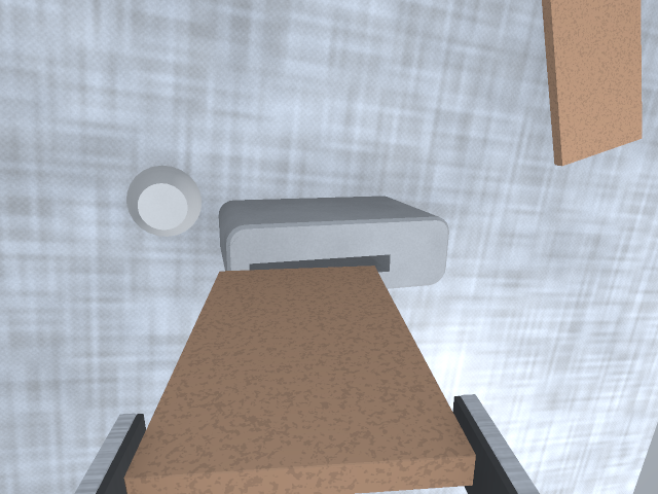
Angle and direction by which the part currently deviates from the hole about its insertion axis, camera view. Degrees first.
1.8° counterclockwise

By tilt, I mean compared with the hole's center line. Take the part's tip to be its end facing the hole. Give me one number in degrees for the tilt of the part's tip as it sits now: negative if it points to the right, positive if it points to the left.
-11.6°

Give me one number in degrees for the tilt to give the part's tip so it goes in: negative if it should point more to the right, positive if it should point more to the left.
+11.6°

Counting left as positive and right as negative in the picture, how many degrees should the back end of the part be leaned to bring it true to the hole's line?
-11.6°

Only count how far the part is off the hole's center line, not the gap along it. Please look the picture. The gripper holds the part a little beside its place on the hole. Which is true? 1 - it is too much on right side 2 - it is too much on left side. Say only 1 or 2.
2

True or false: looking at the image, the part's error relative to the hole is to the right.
False
